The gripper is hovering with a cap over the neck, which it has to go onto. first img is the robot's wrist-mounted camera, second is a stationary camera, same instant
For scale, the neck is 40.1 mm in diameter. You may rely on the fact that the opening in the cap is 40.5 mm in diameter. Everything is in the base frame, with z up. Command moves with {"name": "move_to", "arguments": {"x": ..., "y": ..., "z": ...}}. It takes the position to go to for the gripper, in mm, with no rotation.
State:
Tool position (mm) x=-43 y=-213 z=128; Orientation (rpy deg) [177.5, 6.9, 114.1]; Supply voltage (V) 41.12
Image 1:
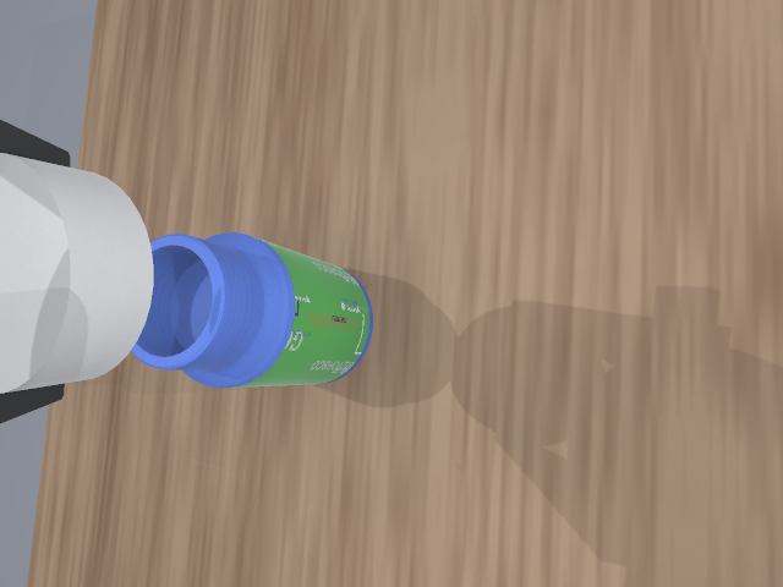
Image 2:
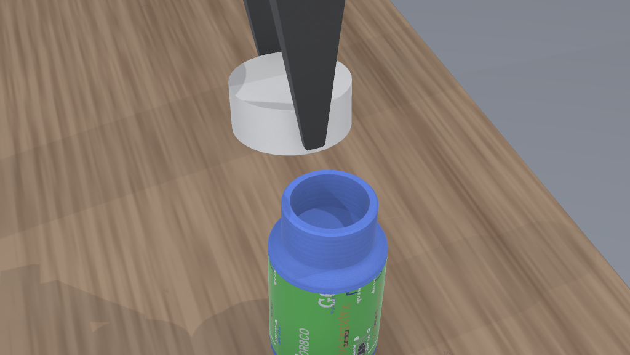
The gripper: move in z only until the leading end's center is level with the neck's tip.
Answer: {"name": "move_to", "arguments": {"x": -43, "y": -213, "z": 84}}
